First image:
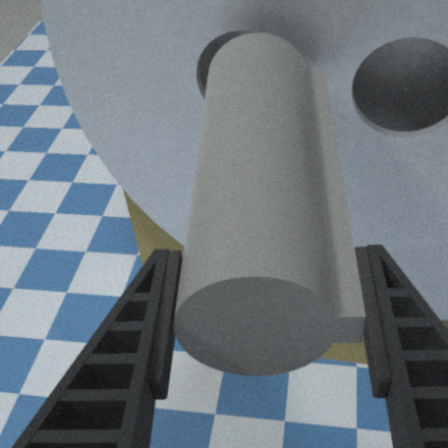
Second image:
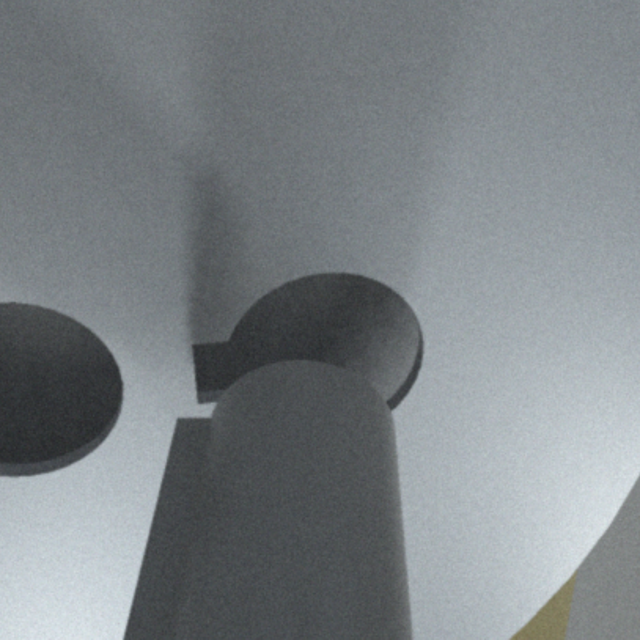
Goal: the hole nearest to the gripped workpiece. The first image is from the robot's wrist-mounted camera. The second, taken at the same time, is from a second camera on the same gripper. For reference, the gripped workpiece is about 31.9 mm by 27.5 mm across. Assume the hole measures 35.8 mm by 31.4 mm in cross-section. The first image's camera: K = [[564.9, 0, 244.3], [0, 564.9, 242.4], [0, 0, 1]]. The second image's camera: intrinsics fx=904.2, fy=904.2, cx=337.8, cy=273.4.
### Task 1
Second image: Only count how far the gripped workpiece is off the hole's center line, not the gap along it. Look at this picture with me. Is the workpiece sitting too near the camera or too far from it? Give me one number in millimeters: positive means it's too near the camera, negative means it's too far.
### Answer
-5 mm
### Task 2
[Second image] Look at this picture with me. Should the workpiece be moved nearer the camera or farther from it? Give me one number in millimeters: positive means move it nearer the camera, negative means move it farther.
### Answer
+5 mm
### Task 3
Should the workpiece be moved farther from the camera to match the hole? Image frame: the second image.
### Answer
No
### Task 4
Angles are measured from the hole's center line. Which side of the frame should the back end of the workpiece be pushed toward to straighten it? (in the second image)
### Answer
Right
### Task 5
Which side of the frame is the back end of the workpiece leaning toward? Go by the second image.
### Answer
Left
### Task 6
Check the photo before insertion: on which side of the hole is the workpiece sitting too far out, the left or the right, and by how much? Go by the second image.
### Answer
The left, 6 mm
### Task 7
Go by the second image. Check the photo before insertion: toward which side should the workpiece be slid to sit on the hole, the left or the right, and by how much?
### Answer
The right, 6 mm
